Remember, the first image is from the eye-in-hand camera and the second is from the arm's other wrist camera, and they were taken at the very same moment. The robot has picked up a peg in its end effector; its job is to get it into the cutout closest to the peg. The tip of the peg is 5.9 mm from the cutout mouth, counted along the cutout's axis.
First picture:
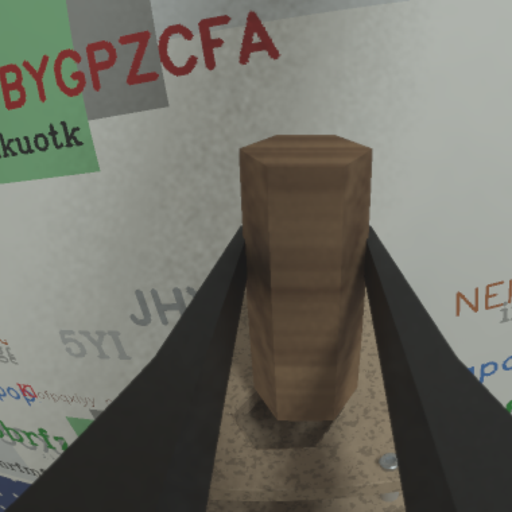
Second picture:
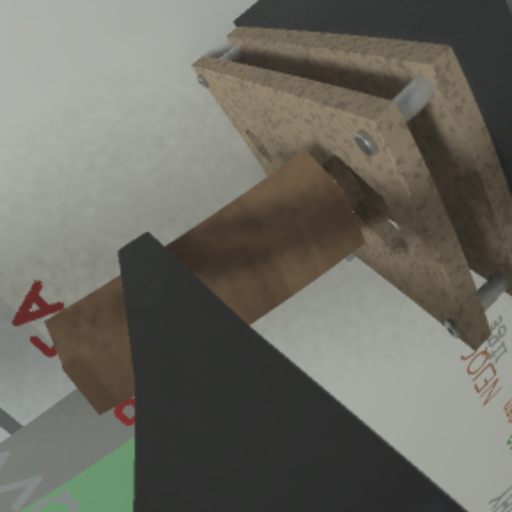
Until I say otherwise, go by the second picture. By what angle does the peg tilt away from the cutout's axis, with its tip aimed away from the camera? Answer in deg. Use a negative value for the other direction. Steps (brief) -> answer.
If it were straight, the peg would be seen about 77° from end-on
It's seen about 74° from end-on
Its tail end leans 77 - 74 = 3° towards the camera, so its tip points away from the camera
So: 3
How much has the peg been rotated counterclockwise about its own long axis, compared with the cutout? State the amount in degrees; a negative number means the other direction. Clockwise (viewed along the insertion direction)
0
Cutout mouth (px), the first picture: (286, 411)
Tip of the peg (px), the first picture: (305, 388)
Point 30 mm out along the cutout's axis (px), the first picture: (271, 330)
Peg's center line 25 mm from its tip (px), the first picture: (305, 318)
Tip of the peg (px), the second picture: (328, 200)
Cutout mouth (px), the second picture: (364, 206)
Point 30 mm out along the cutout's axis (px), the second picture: (265, 291)
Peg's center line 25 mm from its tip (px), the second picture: (240, 262)
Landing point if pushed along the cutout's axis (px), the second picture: (347, 183)
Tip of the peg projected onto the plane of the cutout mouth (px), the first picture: (307, 402)
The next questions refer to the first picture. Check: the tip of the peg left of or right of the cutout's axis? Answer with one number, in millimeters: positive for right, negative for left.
6.3
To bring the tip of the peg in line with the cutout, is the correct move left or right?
Left
